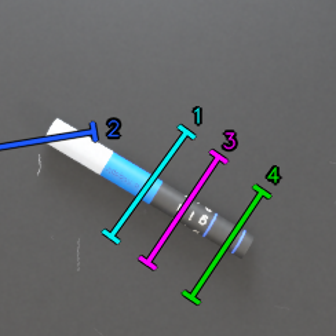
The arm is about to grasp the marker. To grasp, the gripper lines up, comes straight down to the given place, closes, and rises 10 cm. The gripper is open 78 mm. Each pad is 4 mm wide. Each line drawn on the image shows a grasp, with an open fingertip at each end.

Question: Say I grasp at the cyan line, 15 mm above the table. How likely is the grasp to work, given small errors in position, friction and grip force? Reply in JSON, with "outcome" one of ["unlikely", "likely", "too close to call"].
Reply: {"outcome": "unlikely"}
